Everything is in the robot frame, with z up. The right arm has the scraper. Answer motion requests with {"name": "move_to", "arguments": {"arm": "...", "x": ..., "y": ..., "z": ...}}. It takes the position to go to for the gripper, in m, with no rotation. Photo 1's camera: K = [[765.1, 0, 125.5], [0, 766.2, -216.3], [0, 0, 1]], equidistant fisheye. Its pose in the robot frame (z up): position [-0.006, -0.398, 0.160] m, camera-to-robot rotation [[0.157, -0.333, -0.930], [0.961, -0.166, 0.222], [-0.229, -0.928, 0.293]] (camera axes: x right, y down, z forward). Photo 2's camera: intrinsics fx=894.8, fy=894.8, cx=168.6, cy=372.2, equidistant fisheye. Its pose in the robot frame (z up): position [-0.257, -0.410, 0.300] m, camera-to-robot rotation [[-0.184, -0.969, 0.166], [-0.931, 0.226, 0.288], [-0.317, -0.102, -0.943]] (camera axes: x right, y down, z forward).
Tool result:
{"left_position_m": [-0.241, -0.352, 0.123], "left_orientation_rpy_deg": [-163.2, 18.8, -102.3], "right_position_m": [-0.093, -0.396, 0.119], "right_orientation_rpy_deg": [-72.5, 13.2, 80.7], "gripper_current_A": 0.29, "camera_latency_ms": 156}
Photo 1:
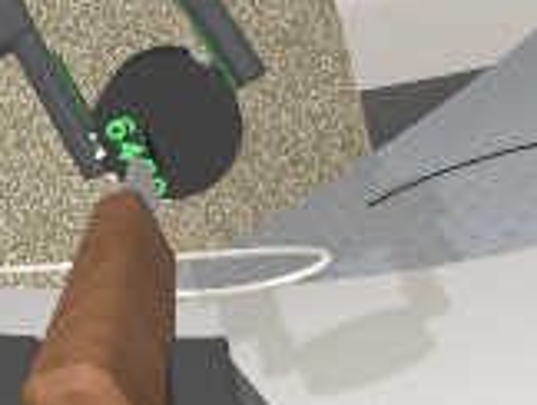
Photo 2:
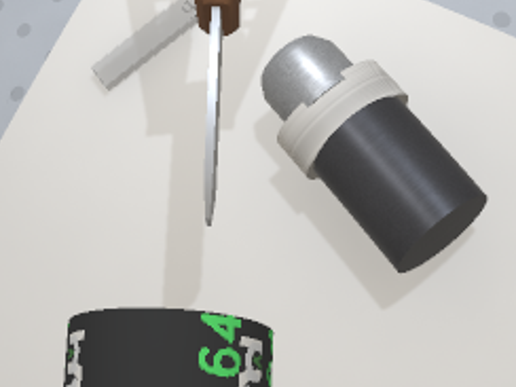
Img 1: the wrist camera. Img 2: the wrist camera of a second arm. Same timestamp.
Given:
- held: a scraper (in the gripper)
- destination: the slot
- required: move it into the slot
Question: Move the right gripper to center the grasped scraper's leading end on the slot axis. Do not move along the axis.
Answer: {"name": "move_to", "arguments": {"arm": "right", "x": -0.093, "y": -0.396, "z": 0.119}}
